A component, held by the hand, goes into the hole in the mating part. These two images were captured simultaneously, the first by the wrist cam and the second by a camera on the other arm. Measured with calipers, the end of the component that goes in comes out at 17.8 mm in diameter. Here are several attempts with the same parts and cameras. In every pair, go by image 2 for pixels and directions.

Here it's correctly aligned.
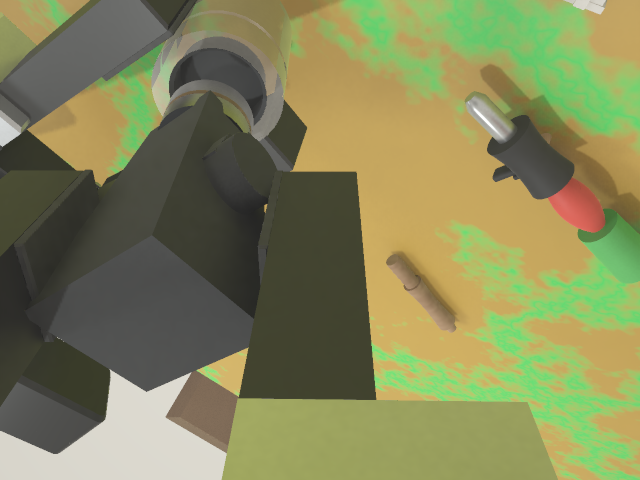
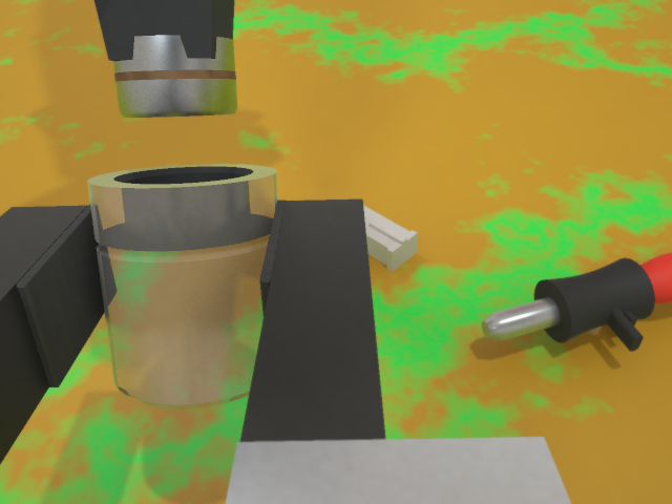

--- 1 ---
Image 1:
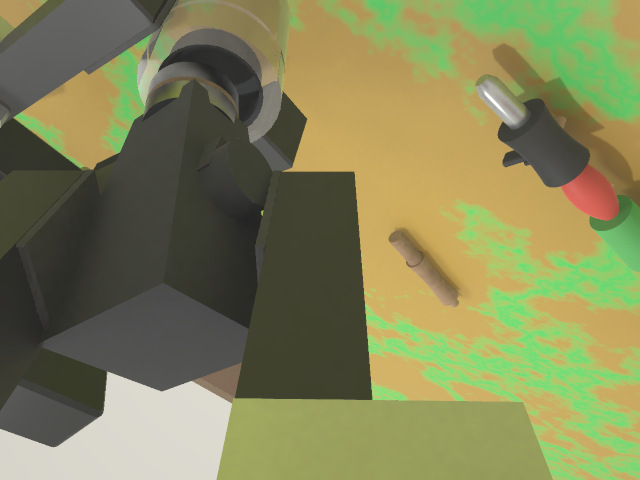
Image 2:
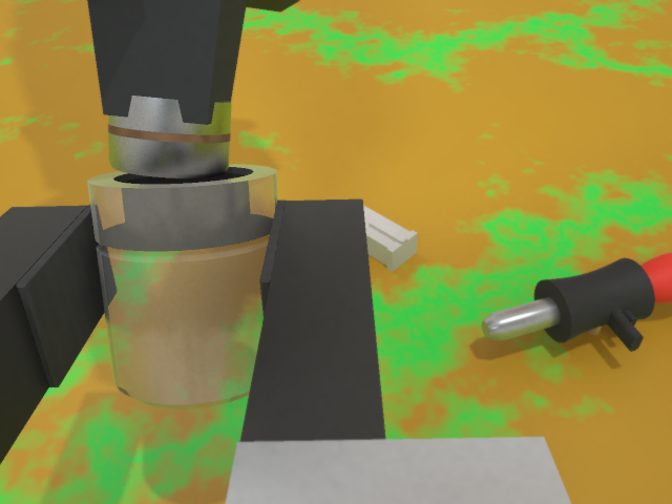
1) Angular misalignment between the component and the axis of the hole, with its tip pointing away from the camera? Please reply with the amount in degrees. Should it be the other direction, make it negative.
2

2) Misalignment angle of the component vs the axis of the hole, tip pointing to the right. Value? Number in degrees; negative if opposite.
-6

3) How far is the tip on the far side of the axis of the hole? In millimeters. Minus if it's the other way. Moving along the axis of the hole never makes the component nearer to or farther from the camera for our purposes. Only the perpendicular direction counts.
-1.8

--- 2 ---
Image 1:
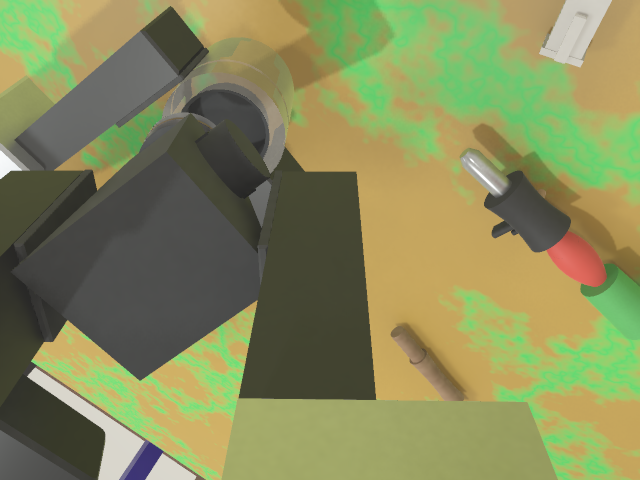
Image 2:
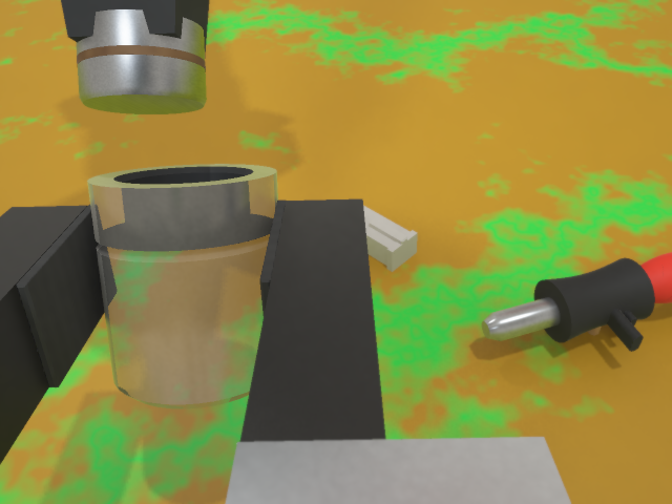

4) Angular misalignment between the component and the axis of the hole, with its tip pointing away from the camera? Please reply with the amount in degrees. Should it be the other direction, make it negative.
-10

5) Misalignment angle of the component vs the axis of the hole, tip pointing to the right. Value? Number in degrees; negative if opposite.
-3

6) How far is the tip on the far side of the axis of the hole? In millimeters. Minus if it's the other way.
-3.5

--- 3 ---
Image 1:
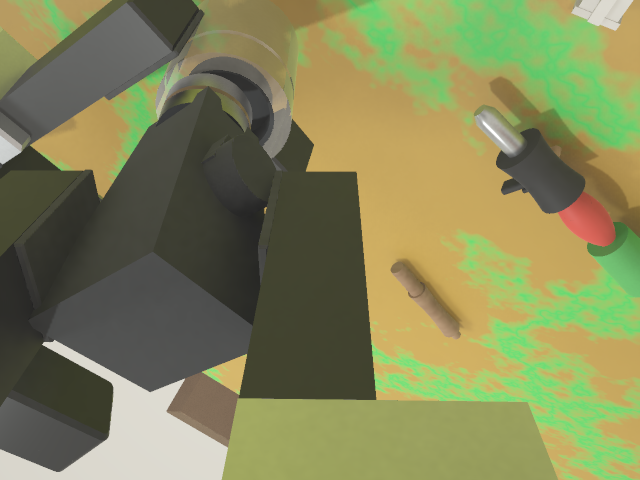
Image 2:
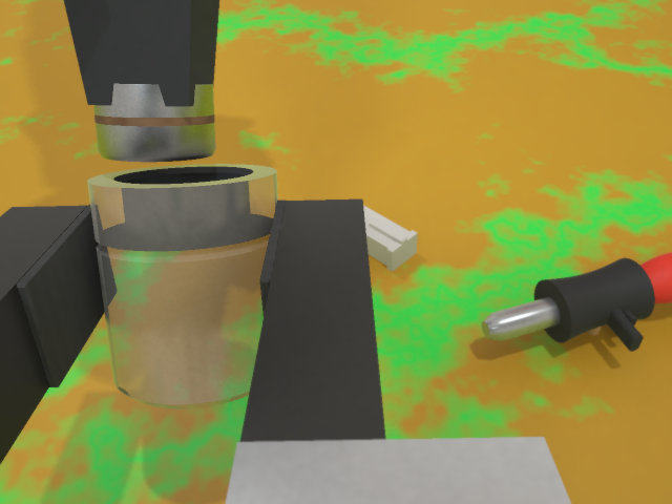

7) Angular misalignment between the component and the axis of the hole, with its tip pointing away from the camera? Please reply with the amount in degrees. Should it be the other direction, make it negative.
2

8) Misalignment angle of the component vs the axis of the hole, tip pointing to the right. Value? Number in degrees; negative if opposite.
-2

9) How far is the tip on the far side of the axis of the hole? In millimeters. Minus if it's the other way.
1.4

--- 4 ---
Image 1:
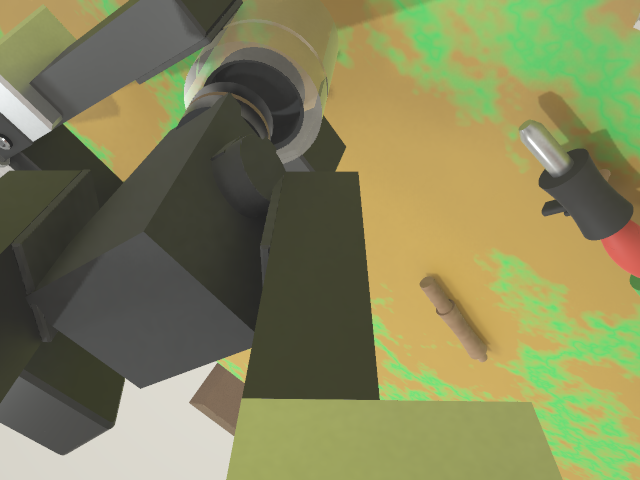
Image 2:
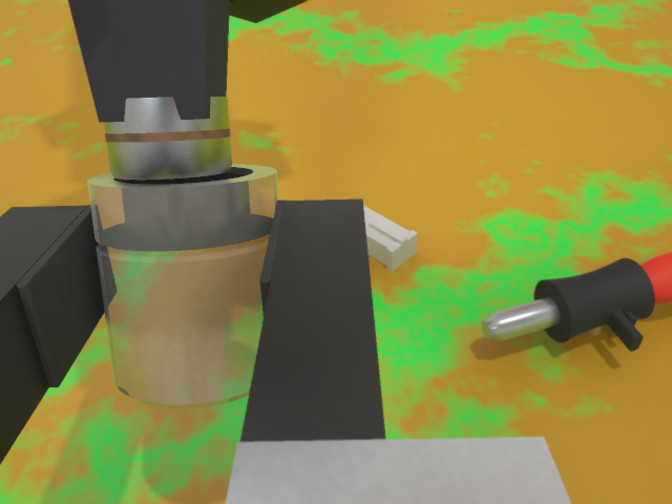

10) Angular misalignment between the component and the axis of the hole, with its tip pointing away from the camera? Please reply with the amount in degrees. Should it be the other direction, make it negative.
-1

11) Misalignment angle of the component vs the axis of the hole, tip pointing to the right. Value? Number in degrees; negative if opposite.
0

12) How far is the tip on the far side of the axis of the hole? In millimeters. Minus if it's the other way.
-4.5

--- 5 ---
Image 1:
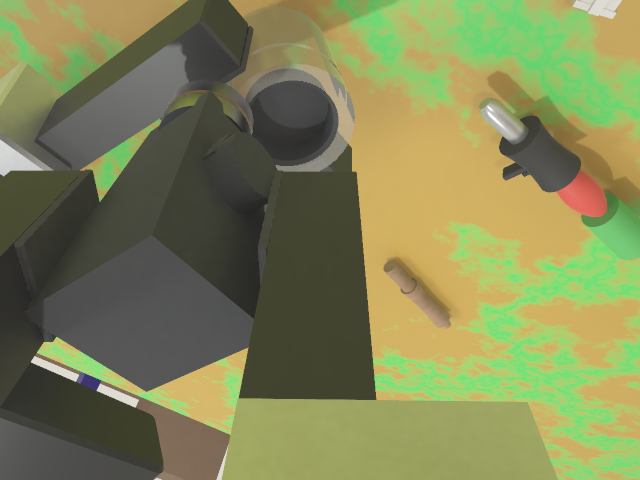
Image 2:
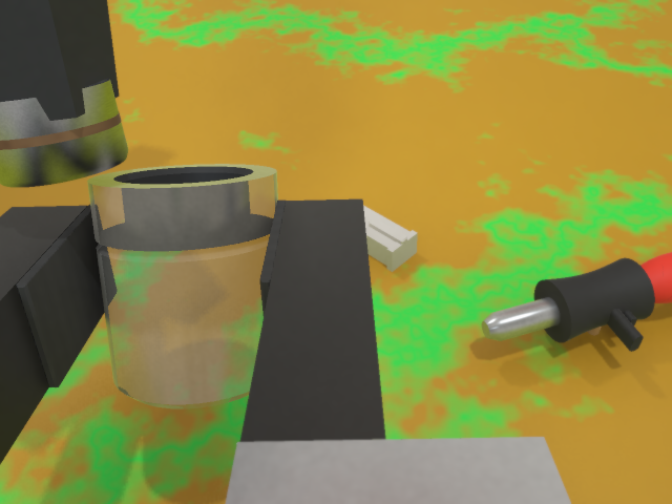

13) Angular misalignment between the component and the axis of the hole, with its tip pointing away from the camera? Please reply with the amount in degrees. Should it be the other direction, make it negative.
7

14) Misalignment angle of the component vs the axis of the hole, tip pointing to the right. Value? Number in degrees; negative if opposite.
8

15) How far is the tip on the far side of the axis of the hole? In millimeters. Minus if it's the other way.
-5.4
